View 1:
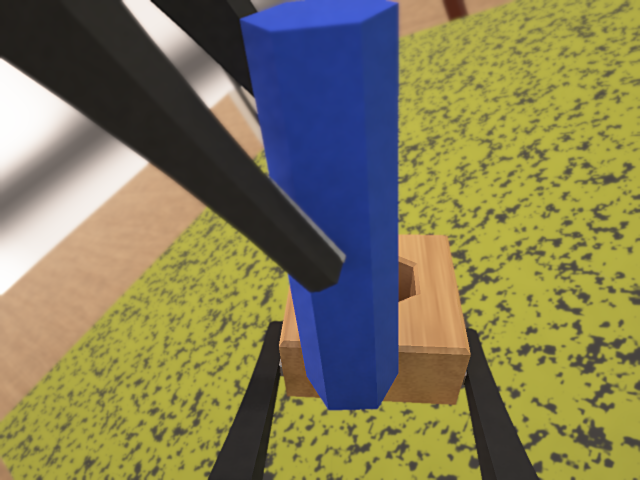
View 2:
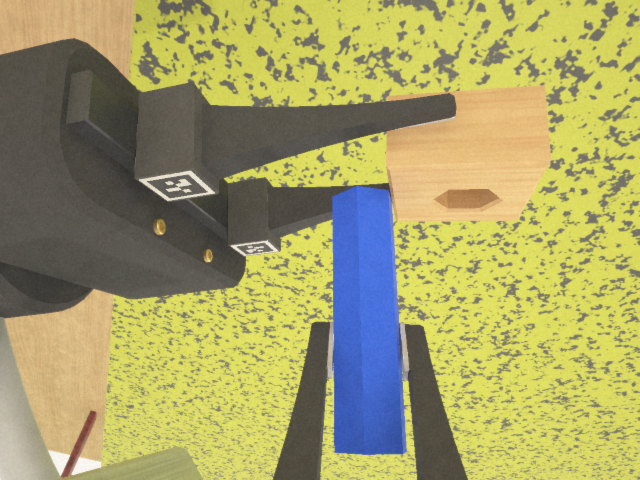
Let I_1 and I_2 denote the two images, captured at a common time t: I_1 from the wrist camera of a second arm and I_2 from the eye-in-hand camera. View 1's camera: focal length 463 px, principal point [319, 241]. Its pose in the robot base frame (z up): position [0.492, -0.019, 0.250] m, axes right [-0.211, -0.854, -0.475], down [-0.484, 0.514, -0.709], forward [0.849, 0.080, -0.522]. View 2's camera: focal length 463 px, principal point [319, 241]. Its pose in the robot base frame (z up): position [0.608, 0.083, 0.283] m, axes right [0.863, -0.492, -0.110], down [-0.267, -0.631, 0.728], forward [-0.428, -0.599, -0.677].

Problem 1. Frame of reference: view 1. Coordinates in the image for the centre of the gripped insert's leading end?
[352, 374]

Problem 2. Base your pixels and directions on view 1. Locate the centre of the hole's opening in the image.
[382, 277]

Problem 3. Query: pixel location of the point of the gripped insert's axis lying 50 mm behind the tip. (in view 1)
[332, 166]

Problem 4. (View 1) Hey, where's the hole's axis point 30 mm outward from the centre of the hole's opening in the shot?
[388, 183]

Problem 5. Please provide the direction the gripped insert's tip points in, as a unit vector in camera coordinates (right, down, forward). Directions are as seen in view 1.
[0.10, 0.80, 0.59]

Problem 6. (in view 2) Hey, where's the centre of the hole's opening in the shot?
[465, 201]

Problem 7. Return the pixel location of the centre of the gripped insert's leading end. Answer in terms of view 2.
[362, 200]

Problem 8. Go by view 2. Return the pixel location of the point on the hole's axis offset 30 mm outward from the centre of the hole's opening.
[468, 296]

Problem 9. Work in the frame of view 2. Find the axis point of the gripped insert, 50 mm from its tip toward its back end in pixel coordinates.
[368, 366]

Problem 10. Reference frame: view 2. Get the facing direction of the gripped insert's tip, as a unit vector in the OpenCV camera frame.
[0.00, -0.93, 0.36]

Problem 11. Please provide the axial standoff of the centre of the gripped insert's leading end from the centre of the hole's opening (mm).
1.9 mm

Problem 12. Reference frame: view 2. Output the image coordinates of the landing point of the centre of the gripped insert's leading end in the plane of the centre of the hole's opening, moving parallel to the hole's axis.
[362, 194]

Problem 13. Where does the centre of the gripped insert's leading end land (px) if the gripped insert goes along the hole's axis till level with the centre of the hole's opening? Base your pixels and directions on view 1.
[352, 379]

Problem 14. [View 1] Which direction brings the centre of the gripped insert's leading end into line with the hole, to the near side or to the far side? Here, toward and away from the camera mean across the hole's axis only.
Far side

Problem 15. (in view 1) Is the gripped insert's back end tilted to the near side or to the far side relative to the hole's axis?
Far side

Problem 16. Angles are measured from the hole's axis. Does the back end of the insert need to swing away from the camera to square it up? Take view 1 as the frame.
No

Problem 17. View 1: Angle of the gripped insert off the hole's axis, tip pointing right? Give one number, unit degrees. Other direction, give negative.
+4

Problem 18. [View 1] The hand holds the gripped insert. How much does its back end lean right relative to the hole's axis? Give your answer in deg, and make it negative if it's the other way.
-4

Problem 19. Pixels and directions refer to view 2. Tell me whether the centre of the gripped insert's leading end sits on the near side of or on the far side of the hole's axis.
Near side

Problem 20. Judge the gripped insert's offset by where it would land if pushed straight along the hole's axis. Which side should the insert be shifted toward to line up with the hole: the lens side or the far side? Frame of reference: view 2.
the far side
